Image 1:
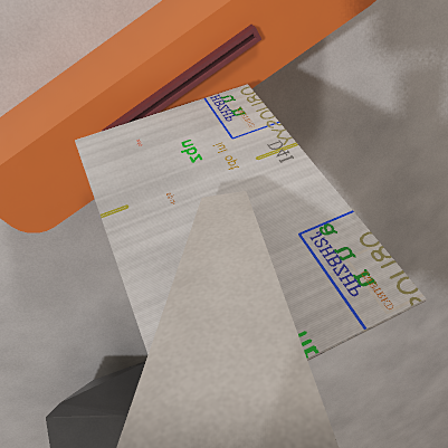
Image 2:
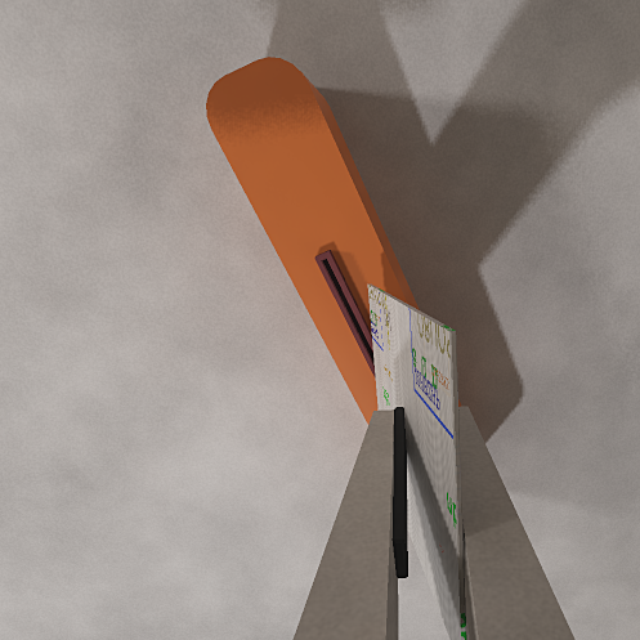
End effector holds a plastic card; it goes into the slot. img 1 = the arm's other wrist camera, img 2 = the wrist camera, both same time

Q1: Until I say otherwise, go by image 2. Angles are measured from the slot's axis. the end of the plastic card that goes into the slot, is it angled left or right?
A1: left
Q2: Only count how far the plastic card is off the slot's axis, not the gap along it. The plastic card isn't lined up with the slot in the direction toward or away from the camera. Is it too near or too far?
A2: Too far
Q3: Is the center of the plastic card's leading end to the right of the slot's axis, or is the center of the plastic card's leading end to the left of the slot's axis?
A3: right
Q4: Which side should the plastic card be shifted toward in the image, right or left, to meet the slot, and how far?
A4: Left, 4.3 mm
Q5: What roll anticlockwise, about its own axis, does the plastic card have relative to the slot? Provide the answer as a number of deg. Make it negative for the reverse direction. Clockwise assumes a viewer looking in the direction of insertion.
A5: -21
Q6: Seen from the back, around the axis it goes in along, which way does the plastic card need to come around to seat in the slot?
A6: Counterclockwise
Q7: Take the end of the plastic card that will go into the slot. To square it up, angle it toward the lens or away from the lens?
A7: Toward the lens
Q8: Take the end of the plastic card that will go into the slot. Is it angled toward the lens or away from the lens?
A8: Away from the lens
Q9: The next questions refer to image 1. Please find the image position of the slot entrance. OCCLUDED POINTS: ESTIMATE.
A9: (182, 87)
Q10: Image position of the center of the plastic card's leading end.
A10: (165, 111)
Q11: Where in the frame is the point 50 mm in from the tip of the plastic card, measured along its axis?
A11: (232, 227)
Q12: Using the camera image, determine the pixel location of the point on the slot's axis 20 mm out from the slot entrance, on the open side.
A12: (197, 113)
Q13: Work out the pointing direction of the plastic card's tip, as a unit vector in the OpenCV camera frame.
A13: [-0.44, -0.67, 0.60]
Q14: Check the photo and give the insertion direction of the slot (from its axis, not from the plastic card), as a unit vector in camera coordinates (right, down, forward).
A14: [-0.34, -0.57, 0.75]
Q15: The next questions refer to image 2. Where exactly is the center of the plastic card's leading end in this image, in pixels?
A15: (377, 379)
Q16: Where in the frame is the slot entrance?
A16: (367, 346)
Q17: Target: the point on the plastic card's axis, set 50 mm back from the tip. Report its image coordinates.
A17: (410, 436)
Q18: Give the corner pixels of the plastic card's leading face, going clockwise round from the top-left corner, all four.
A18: (367, 289), (371, 288), (385, 460), (382, 461)
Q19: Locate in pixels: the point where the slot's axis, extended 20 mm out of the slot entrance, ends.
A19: (363, 367)
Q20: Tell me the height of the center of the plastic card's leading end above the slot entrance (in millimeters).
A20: 8.1 mm
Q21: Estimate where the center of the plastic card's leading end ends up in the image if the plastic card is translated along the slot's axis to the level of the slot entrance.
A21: (378, 370)
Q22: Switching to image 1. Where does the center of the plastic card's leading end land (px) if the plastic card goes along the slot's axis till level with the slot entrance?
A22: (160, 101)
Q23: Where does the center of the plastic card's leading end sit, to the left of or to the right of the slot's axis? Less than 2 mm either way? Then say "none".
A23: left
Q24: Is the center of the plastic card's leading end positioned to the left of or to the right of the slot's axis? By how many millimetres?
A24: left, 7.9 mm
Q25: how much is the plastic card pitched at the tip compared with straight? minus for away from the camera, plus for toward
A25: +12°
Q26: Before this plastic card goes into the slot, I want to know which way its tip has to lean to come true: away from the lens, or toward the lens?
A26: Away from the lens
